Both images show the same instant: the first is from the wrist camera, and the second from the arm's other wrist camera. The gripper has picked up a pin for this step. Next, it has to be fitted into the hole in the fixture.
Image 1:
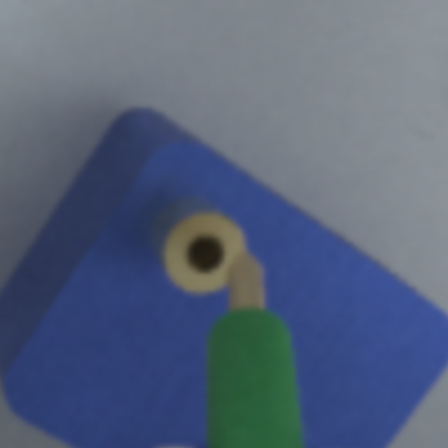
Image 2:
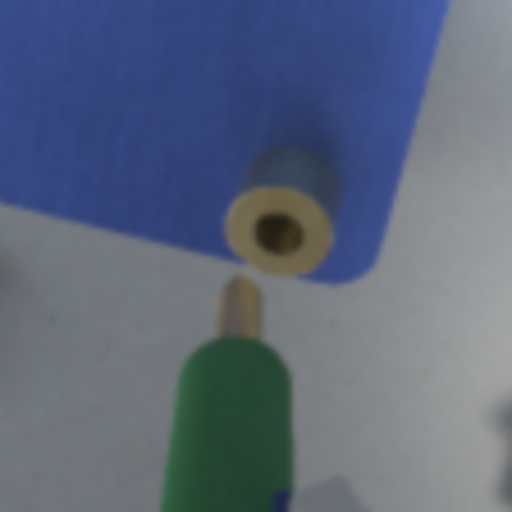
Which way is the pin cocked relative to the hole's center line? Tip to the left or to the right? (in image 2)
Left

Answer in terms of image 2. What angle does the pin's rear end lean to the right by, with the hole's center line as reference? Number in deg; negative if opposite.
5.8

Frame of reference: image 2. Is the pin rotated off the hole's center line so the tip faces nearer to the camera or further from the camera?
Further

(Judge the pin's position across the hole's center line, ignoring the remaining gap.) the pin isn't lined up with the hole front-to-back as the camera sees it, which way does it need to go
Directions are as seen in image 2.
forward, toward the camera

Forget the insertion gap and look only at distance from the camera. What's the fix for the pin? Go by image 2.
Move it toward the camera.

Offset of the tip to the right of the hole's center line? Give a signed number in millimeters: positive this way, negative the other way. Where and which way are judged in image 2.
-3.0

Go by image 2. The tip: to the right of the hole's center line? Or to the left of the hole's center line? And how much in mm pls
Left, 3.0 mm
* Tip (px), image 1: x=243, y=250
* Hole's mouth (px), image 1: x=205, y=254
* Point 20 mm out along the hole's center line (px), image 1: x=238, y=289
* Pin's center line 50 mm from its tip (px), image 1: x=252, y=405
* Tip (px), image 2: x=242, y=274
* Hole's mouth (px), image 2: x=278, y=234
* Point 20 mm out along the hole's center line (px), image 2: x=250, y=326
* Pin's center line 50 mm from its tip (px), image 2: x=230, y=467
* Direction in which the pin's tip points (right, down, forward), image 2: [-0.05, -0.31, 0.95]
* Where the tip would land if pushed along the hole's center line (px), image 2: x=249, y=253
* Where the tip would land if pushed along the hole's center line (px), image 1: x=235, y=243
